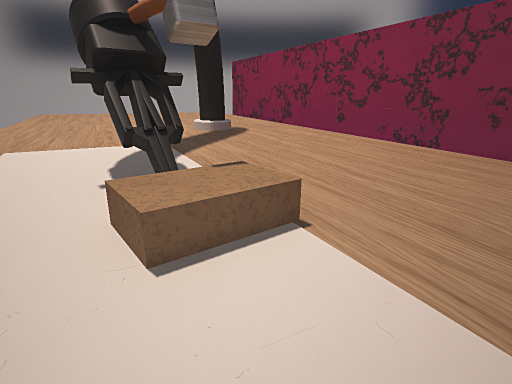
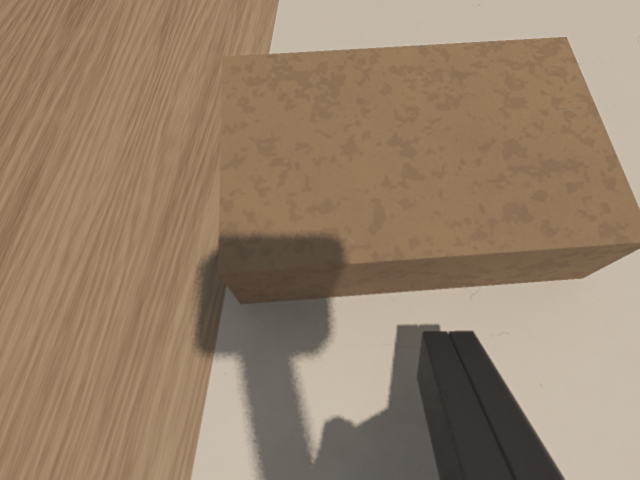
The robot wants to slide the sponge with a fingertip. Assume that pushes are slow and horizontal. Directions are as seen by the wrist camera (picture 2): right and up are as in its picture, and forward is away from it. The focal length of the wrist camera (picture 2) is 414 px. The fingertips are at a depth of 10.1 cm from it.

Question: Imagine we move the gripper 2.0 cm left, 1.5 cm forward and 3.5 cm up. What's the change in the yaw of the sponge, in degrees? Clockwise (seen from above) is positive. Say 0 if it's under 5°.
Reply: 17

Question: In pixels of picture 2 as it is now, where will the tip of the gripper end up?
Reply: (356, 215)

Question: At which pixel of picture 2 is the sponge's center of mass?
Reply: (405, 169)
